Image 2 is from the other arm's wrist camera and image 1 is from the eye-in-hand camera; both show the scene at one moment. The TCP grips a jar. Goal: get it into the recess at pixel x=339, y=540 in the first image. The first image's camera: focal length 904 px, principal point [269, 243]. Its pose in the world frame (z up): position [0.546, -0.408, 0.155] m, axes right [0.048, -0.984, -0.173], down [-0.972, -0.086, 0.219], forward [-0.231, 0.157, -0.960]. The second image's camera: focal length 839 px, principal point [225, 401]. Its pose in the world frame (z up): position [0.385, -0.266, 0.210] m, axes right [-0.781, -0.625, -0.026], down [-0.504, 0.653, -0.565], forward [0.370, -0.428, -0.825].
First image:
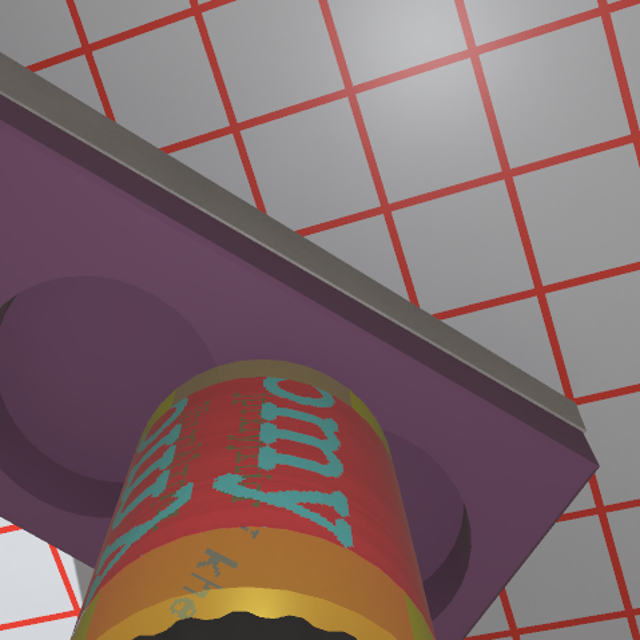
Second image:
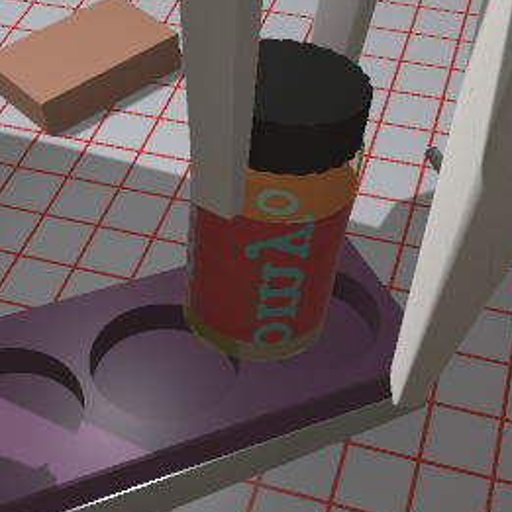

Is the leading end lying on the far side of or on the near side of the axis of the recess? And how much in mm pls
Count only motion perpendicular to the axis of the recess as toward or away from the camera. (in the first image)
11 mm to the near side
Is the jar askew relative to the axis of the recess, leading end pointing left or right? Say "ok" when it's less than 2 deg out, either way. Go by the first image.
Left
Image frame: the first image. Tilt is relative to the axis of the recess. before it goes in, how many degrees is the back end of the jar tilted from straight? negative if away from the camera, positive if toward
+2°
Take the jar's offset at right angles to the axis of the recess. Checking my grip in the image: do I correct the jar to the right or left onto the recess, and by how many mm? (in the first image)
Right, 13 mm
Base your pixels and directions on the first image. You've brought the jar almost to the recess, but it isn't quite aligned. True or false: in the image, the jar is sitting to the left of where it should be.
True
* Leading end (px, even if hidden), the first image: [263, 475]
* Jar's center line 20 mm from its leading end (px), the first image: [260, 548]
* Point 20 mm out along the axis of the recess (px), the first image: [335, 624]
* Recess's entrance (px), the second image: [310, 314]
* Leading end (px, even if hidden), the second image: [253, 315]
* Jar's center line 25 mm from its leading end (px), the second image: [263, 245]
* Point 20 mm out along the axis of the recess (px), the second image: [319, 264]
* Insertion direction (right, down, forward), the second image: [-0.05, 0.59, 0.80]
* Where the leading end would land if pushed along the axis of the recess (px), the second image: [252, 319]
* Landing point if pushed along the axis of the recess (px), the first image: [264, 469]
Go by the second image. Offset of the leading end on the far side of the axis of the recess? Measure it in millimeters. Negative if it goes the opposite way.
-5
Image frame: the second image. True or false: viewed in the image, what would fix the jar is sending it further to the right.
True
